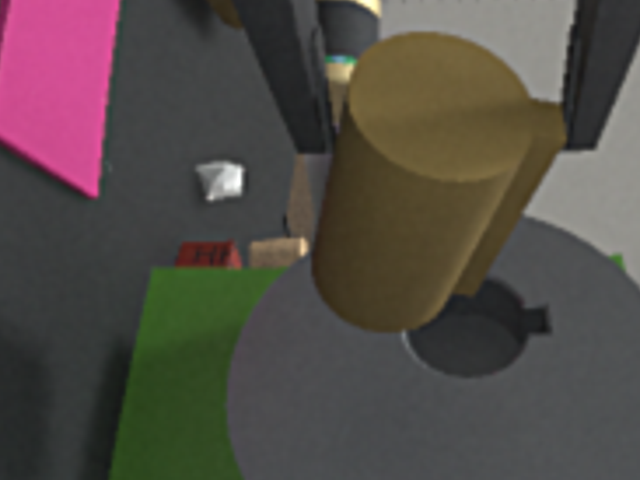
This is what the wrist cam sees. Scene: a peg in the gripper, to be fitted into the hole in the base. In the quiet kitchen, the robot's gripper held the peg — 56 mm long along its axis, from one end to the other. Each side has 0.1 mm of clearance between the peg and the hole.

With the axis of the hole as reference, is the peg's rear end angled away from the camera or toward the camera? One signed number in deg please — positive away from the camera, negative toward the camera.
-9
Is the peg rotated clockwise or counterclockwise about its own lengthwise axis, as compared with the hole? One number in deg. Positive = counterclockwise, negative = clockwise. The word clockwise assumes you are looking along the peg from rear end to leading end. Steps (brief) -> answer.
Across its leading end, its midline runs from [299, 256] to [462, 278]
Matched to the hole, that would run from [299, 258] to [462, 275]
So it's rolled about 2° clockwise
=> -2
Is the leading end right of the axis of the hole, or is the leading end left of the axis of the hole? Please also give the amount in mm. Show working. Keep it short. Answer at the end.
Leading end at [381, 267], hole at [466, 322]
Gap along the axis ≈ 32.7 mm
Pushed straight in, it lands at [391, 346]
Its miss has a component of 75.8 px left
Scale that way ≈ 3.99 px/mm
Offset = 75.8 / 3.99 = 19.0 mm
=> left, 19.0 mm
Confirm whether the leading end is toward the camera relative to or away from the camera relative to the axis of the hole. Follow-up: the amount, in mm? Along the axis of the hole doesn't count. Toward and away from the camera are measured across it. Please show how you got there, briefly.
Leading end at [381, 267], hole at [466, 322]
Gap along the axis ≈ 32.7 mm
Pushed straight in, it lands at [391, 346]
Its miss has a component of 20.9 px toward the camera
Scale that way ≈ 3.35 px/mm
Offset = 20.9 / 3.35 = 6.2 mm
=> toward, 6.2 mm
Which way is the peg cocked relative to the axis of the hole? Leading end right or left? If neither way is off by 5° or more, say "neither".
left
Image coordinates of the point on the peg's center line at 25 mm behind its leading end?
[404, 206]
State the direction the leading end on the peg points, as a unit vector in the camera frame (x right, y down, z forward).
[-0.26, 0.61, 0.75]
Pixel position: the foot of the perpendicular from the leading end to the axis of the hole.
[467, 241]
